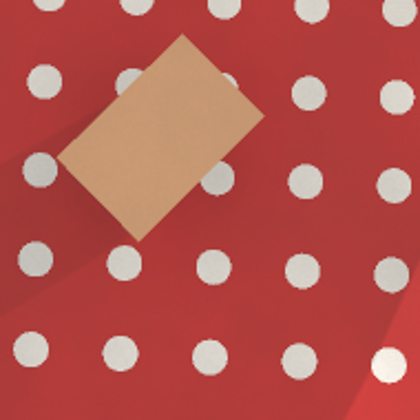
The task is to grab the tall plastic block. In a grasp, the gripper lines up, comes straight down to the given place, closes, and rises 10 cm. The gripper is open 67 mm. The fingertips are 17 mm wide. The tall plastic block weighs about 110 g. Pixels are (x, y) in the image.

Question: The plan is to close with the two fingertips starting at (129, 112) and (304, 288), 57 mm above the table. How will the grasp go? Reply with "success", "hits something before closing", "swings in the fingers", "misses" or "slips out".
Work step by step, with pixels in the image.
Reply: Way in: a finger hits the tall plastic block at (147, 80).
Answer: hits something before closing
